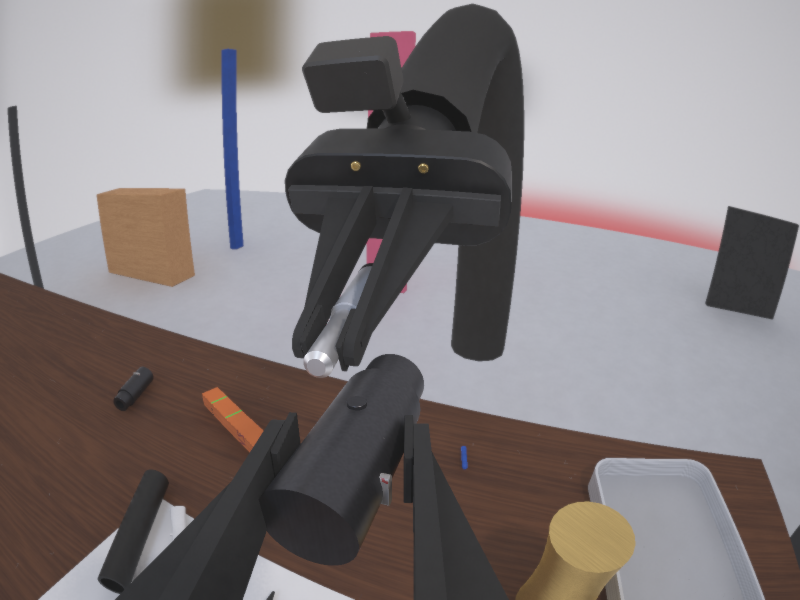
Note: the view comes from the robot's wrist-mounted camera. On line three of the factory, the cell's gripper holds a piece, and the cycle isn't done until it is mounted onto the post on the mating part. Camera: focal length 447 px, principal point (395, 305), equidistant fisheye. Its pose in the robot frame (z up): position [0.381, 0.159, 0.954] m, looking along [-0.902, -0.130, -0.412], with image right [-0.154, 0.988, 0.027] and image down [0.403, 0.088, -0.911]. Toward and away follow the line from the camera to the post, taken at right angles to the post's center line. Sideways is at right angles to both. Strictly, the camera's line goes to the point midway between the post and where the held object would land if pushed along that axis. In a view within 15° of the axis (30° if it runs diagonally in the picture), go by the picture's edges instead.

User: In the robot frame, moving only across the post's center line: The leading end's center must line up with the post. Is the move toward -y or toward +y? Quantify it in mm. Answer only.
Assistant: -y, 25.8 mm
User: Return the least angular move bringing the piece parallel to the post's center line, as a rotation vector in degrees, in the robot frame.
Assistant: [0, 1, 8]
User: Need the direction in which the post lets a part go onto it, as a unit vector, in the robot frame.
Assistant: [-1.00, 0.00, -0.03]
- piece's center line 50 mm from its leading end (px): (330, 490)
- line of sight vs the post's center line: 35.9 degrees
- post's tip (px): (316, 367)
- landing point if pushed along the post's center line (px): (395, 378)
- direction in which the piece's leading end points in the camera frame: [0.29, -0.35, 0.89]
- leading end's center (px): (394, 380)
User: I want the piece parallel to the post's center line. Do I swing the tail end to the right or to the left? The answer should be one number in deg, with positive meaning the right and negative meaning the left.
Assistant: +7.5
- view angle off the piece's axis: 35.0 degrees
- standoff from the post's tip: 1.4 mm
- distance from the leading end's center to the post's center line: 25.8 mm
